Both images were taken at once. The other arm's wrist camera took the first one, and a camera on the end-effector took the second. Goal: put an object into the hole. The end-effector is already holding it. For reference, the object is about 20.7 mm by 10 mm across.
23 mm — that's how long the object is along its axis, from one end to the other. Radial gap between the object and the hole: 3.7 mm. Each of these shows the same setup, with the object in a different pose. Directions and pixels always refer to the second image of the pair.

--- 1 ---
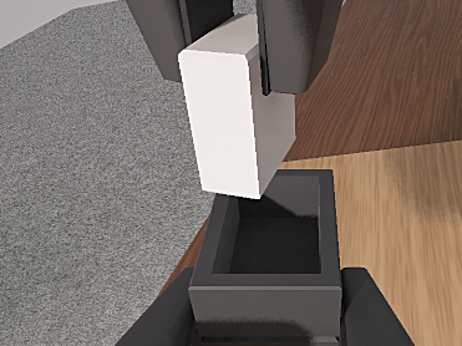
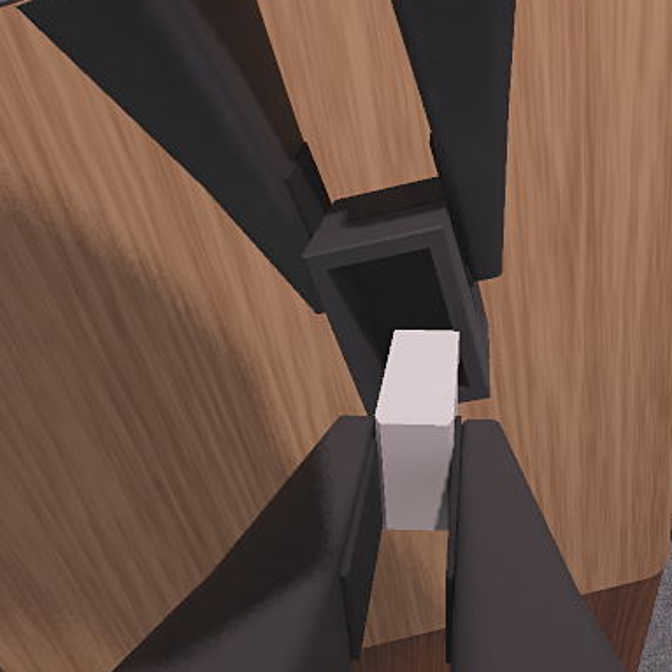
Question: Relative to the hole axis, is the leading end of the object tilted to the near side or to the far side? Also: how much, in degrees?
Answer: 0°

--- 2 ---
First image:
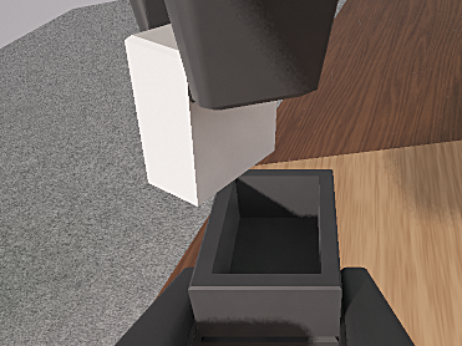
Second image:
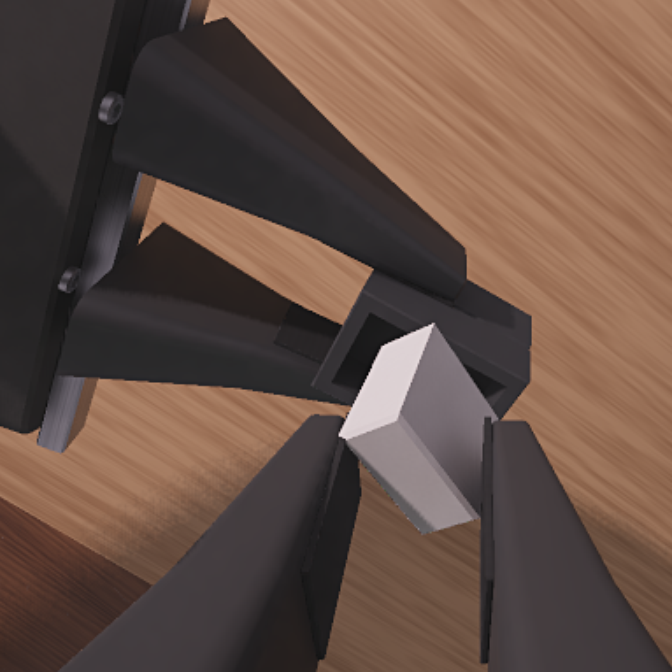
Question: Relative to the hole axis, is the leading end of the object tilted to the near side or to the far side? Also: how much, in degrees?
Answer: 5° to the near side

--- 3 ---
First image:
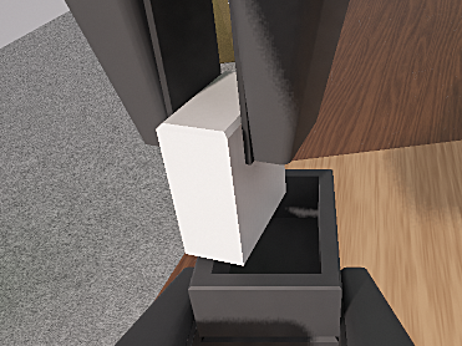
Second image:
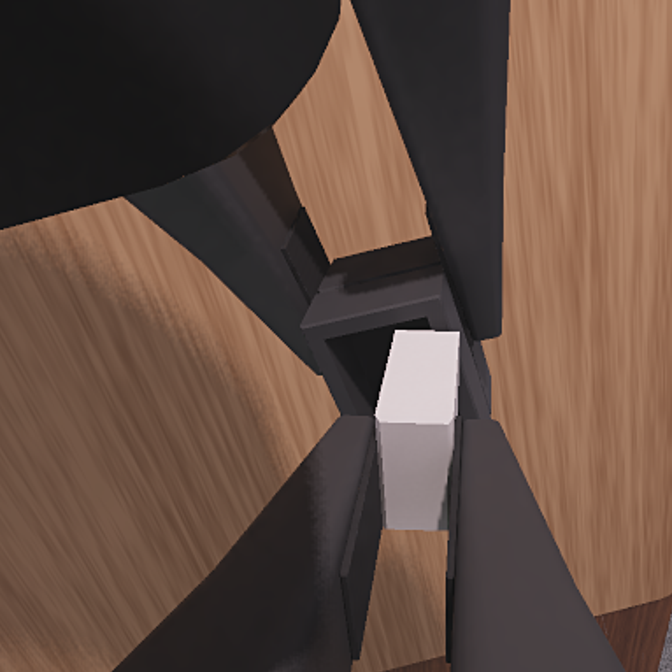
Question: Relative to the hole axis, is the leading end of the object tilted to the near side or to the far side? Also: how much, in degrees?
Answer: 0°

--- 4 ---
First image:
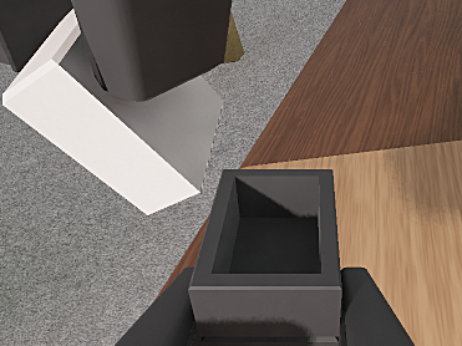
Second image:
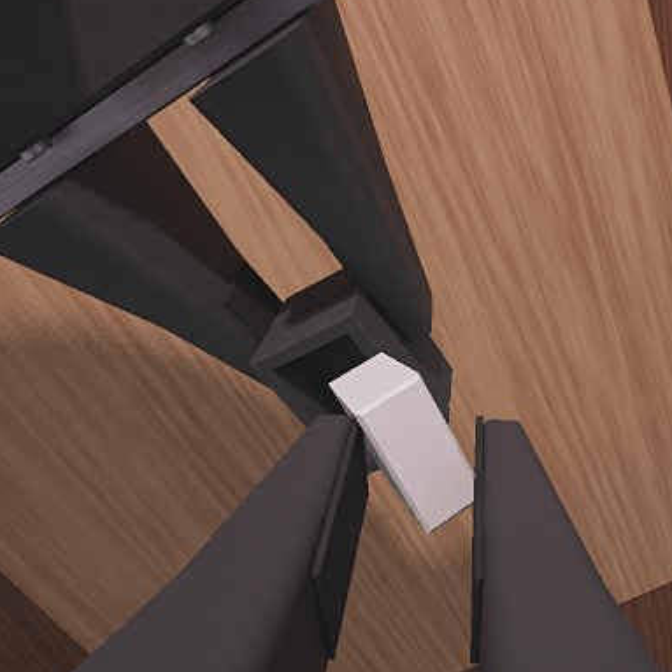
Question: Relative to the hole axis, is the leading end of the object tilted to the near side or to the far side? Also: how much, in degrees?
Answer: 29° to the far side

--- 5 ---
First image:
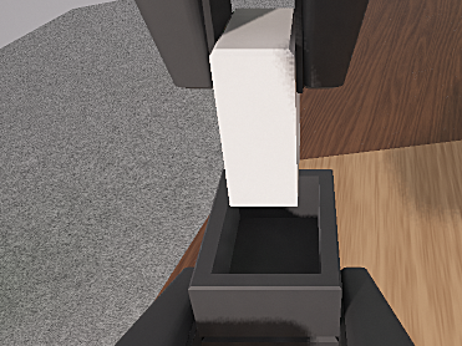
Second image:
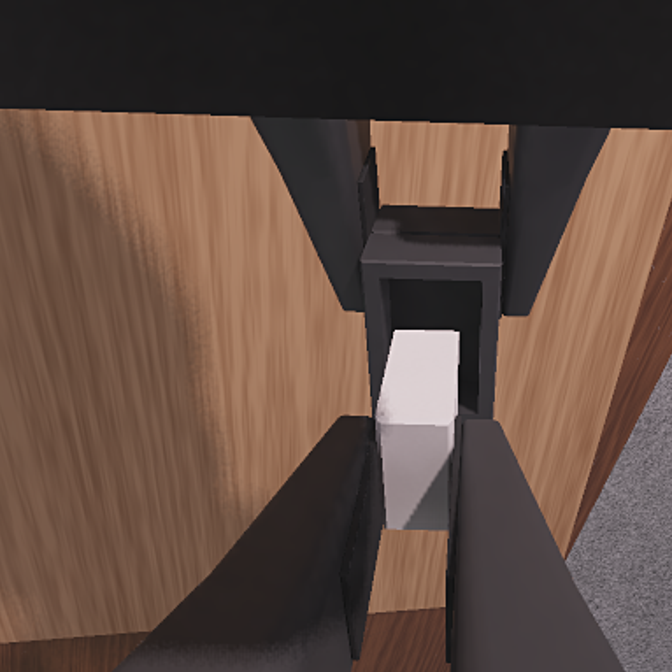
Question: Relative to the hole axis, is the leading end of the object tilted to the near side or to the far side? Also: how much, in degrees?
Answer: 0°
